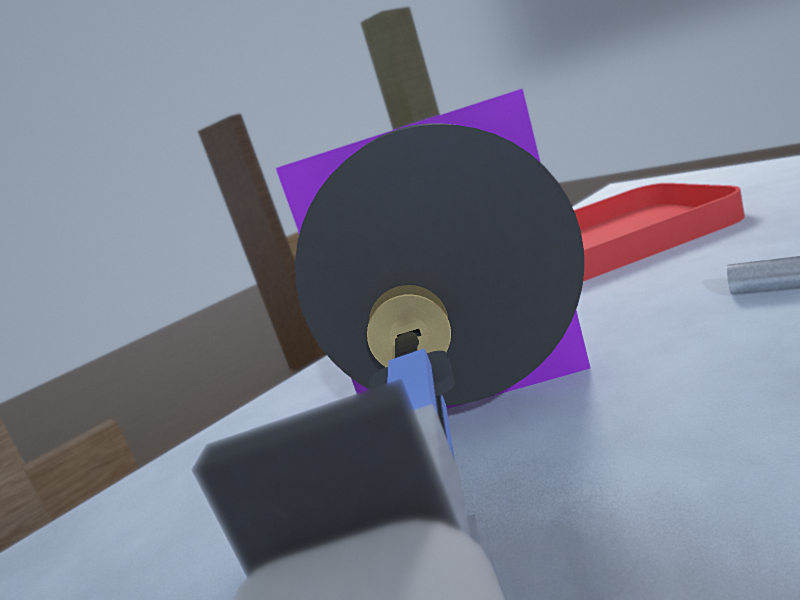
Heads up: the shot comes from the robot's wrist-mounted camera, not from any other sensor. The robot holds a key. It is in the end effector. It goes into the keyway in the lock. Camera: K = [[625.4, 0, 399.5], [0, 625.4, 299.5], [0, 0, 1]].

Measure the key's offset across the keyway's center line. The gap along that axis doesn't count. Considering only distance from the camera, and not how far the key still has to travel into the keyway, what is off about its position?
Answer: It is too close to the camera

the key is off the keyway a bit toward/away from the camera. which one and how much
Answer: toward, 2.6 mm

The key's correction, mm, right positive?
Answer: 0.7 mm

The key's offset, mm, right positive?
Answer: -0.7 mm
